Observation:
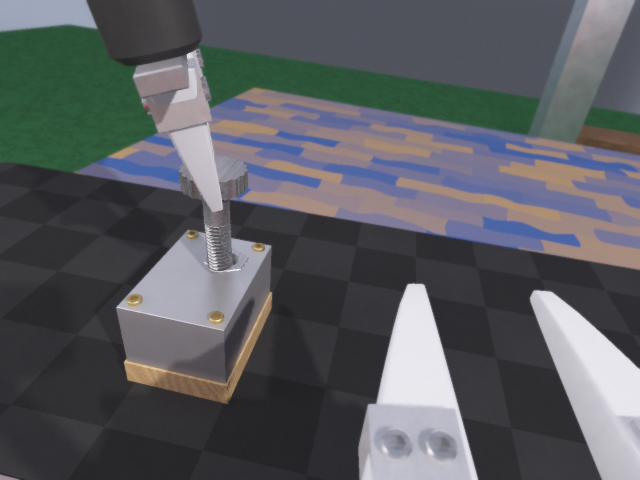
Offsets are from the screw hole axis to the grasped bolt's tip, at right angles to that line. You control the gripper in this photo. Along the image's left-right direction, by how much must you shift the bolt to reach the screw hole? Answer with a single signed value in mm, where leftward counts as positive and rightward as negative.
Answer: -3.2 mm
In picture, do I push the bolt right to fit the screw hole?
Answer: Yes
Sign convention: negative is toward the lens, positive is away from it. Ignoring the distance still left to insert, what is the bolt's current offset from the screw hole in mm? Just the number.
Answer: -8.5
